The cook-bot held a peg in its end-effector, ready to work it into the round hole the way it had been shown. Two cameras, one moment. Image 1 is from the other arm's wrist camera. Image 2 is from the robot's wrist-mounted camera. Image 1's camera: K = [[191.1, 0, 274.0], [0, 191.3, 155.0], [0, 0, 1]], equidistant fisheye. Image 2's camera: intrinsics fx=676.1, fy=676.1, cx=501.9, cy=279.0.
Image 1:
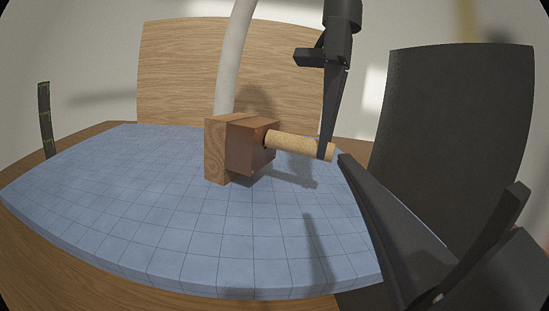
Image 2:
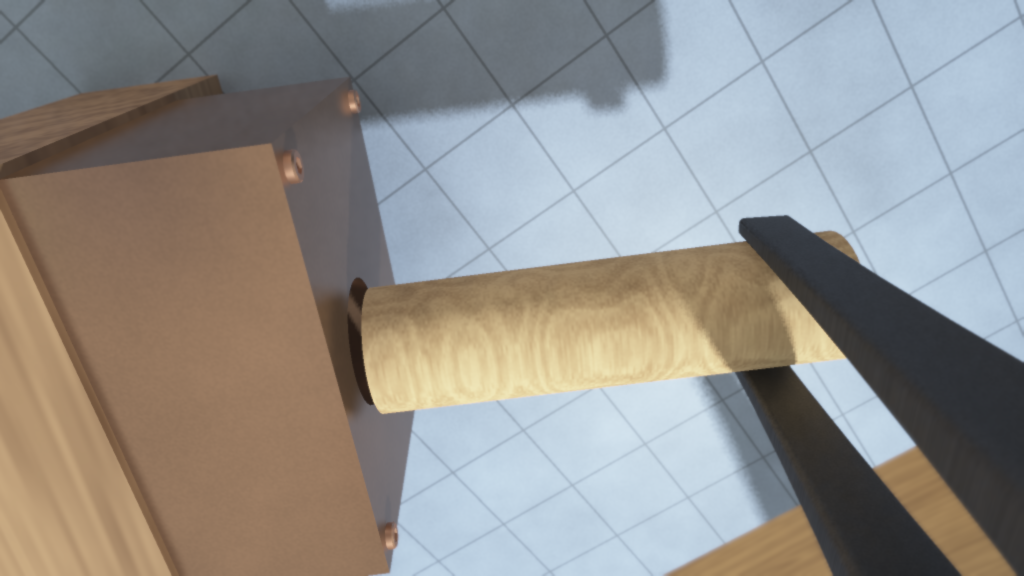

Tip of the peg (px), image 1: (268, 138)
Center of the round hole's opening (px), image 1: (266, 140)
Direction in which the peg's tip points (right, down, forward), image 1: [-0.92, -0.24, 0.32]
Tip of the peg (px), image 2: (378, 350)
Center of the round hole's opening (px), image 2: (366, 340)
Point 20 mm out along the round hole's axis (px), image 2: (452, 329)
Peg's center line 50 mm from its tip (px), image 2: (602, 322)
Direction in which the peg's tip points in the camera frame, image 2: [-0.99, 0.12, 0.03]
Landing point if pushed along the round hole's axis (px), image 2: (362, 351)
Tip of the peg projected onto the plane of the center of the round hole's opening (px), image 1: (266, 137)
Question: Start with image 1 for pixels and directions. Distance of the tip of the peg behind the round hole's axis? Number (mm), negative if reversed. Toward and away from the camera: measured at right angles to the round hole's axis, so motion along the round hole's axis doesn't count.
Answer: -1
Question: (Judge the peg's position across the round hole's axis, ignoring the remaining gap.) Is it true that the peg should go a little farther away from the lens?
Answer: Yes
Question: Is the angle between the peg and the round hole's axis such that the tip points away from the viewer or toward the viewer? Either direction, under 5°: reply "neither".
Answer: neither
